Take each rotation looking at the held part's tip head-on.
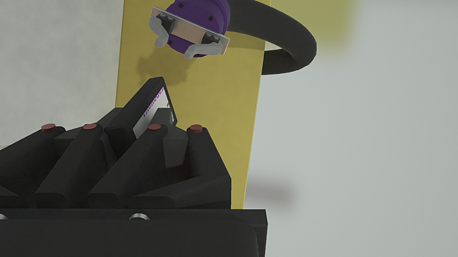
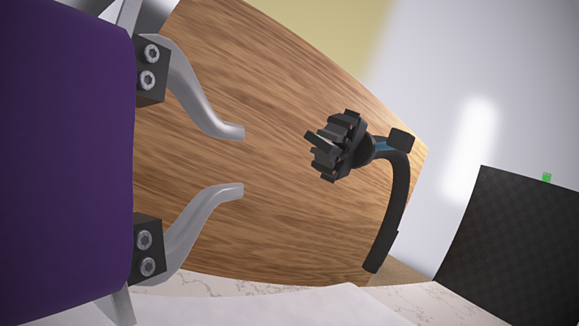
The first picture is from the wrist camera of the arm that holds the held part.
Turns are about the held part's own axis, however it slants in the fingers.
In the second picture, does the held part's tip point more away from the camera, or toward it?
toward
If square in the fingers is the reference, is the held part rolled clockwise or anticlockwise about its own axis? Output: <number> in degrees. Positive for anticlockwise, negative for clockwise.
-12
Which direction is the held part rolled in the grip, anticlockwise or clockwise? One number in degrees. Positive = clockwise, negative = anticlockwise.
12
